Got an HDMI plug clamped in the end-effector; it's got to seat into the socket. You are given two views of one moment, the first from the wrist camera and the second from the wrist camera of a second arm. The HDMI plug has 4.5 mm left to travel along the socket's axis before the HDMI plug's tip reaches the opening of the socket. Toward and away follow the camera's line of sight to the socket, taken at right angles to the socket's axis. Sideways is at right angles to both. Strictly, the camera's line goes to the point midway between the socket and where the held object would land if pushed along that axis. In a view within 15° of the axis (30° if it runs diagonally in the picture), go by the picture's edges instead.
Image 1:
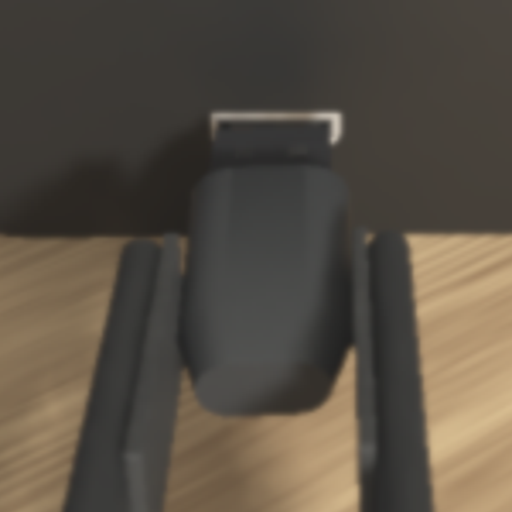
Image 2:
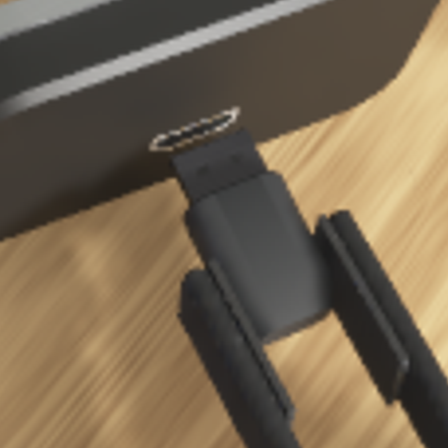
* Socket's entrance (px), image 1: (275, 133)
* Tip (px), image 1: (273, 140)
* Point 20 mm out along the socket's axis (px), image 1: (270, 262)
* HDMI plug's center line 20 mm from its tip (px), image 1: (268, 275)
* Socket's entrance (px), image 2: (193, 132)
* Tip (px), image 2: (207, 147)
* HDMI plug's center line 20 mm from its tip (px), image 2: (259, 253)
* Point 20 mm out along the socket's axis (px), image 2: (244, 236)
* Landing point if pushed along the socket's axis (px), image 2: (195, 124)
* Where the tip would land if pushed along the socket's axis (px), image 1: (274, 113)
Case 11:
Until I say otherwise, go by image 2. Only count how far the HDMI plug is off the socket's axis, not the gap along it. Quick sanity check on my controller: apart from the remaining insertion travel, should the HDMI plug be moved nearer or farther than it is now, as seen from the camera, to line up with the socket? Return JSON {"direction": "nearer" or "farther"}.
{"direction": "farther"}
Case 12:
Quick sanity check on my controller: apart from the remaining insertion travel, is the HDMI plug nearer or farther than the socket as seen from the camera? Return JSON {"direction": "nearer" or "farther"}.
{"direction": "nearer"}
